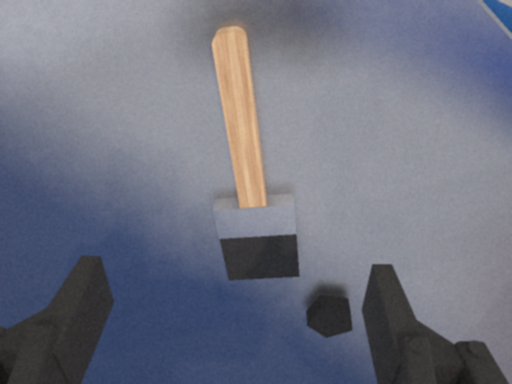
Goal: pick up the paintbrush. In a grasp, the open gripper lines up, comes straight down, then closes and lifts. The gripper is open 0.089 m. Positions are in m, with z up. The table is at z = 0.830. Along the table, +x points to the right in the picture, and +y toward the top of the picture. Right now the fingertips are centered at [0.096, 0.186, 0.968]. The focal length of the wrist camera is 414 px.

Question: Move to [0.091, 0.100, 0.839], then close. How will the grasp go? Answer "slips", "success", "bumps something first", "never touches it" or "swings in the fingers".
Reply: success
